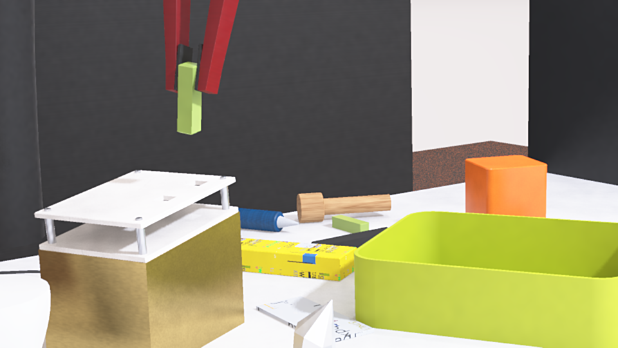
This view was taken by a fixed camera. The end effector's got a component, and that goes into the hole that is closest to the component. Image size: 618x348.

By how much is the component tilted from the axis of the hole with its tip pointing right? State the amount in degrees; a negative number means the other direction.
-7
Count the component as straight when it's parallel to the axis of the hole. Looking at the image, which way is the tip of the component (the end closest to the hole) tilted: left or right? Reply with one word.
left
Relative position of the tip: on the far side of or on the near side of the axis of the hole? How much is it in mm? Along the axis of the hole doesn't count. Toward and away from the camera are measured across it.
Can't tell exactly from this view: somewhere between 6.0 mm to the near side and 5.0 mm to the far side. I'd look again from closer, or from another side.
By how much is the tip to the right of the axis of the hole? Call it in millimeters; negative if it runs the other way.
-1.7
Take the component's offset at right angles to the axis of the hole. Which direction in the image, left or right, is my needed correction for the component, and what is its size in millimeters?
Right, 1.7 mm
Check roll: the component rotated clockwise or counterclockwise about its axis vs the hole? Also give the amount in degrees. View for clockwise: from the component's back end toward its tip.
Can't tell exactly from this view: probably between 22 degrees clockwise and 6 degrees counterclockwise. I'd look again from closer, or from another side.
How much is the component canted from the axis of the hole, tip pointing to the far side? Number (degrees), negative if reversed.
+6
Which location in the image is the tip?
(189, 131)
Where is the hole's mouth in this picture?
(197, 183)
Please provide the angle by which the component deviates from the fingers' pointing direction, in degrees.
23 degrees
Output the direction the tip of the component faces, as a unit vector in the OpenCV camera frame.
[-0.06, 0.94, 0.33]
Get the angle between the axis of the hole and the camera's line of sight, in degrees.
75 degrees
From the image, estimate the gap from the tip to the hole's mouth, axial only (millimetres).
34.4 mm
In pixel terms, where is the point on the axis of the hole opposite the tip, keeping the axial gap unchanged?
(191, 130)
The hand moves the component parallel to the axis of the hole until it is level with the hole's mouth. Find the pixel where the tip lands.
(194, 184)
